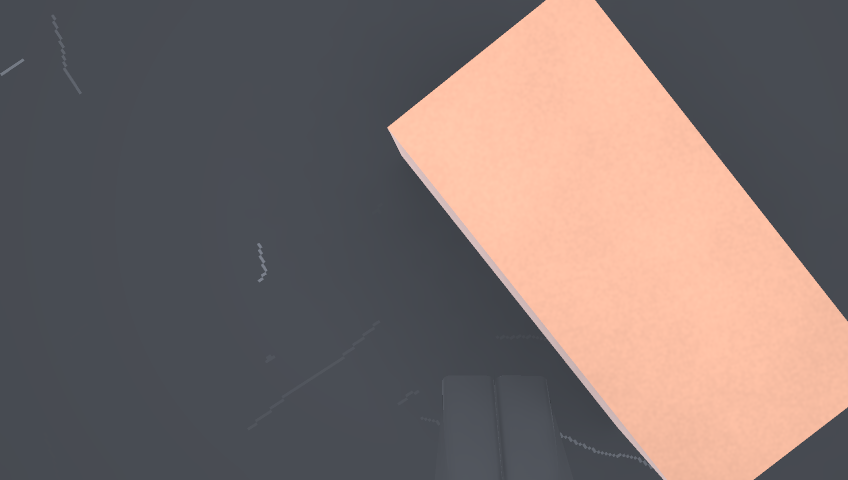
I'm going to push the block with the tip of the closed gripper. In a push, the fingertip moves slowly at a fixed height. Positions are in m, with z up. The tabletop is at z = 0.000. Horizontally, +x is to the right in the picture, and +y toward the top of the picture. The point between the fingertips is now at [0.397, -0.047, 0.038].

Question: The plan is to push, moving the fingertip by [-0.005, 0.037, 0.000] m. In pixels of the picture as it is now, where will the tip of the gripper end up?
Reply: [462, 178]

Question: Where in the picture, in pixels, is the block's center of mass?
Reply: [600, 245]

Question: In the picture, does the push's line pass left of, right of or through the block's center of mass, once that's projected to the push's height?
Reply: Left of it

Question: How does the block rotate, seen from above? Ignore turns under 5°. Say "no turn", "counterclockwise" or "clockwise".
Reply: clockwise
